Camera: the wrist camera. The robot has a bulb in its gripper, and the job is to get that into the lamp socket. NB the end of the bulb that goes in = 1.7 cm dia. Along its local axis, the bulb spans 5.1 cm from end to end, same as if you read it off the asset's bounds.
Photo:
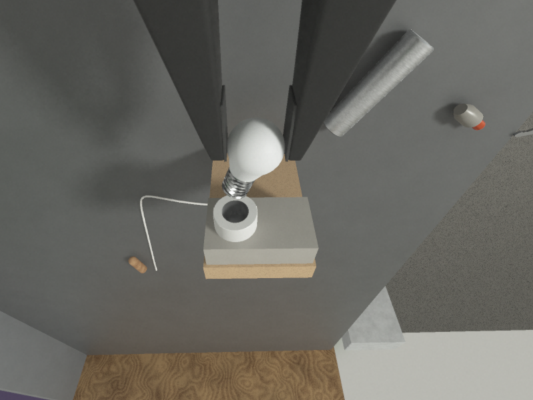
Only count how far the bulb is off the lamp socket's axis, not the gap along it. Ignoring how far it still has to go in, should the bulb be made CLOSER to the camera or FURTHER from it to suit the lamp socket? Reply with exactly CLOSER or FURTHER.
CLOSER

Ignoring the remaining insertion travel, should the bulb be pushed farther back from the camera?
No.

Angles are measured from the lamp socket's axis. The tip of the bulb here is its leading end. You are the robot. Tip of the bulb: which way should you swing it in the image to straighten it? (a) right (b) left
a
